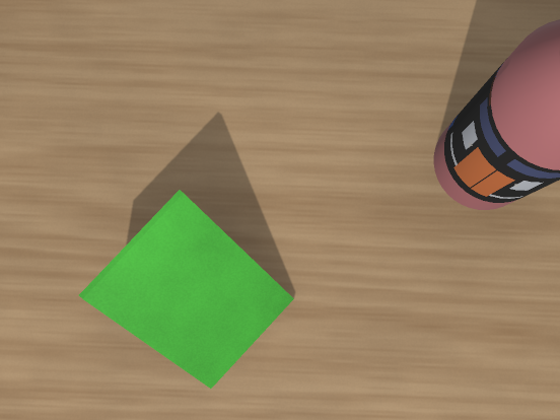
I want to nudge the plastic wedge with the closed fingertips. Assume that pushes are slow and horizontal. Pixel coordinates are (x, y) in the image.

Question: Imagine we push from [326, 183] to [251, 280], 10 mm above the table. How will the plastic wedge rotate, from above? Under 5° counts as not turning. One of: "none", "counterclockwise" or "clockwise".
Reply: clockwise
